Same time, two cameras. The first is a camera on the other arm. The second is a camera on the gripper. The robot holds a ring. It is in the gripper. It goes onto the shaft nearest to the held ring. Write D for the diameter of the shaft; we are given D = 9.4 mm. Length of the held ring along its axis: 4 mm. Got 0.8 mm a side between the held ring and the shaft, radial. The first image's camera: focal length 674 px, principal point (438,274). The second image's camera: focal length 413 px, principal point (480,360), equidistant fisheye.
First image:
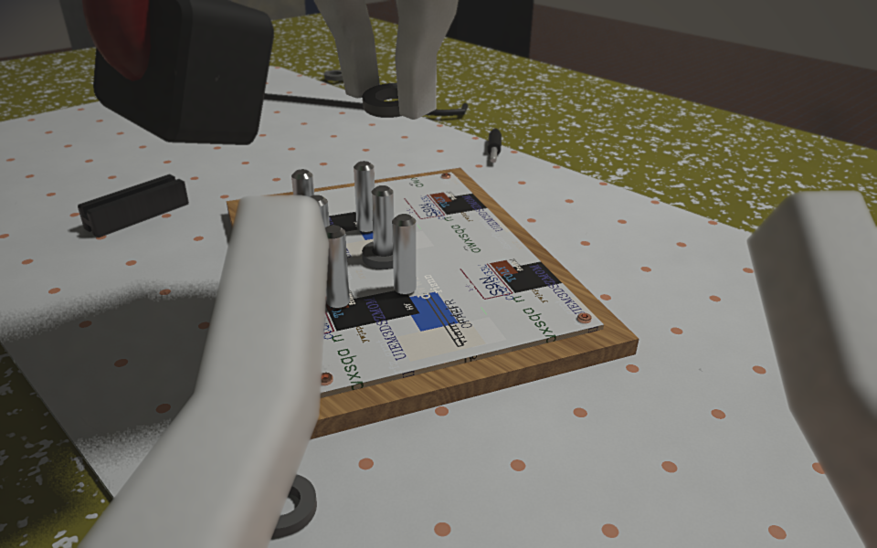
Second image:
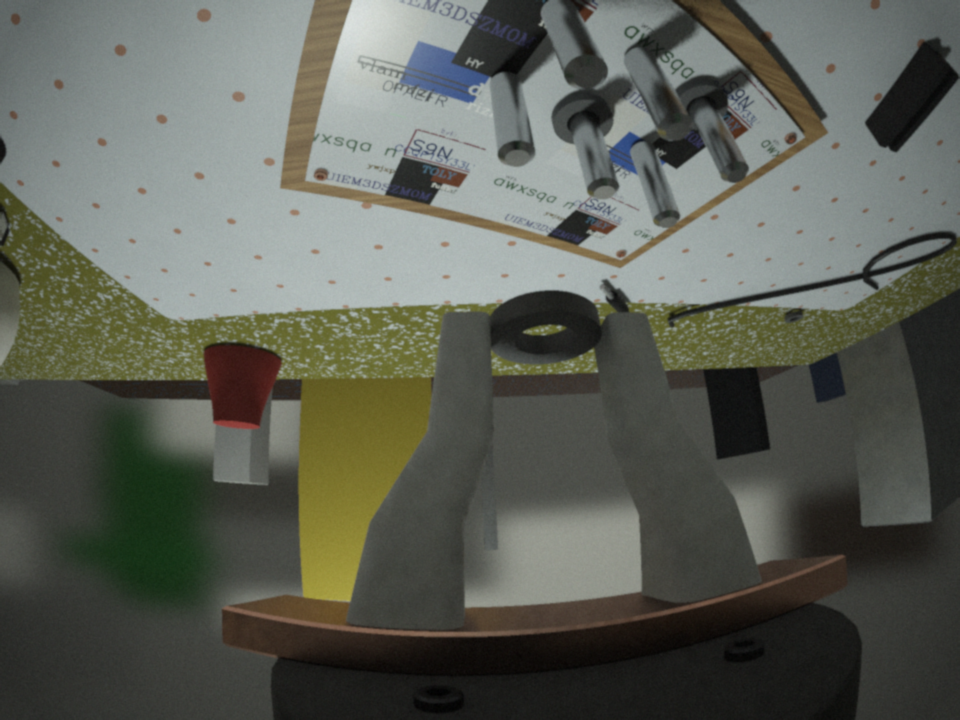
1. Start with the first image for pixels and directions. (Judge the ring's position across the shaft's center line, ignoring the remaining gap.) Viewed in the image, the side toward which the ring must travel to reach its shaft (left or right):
Right

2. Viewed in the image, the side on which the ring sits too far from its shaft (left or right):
Left

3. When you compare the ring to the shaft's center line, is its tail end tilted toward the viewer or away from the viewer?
Toward

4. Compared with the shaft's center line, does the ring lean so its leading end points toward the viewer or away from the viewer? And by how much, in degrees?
Away, 6°

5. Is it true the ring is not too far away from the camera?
Yes

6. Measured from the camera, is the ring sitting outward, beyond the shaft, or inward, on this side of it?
Inward

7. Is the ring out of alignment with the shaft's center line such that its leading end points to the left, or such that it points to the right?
Right
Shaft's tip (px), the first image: (404,217)
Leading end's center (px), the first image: (391,105)
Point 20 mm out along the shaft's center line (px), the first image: (403,169)
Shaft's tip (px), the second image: (517,158)
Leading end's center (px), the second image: (543,320)
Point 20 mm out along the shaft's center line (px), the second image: (526,222)
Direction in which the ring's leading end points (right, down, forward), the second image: [-0.02, -0.91, 0.42]
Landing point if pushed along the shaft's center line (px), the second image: (519,143)
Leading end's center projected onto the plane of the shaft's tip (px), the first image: (394,221)

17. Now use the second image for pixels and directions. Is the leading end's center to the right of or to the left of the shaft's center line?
Right

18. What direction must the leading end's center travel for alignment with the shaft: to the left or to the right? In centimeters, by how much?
Left, 0.10 cm
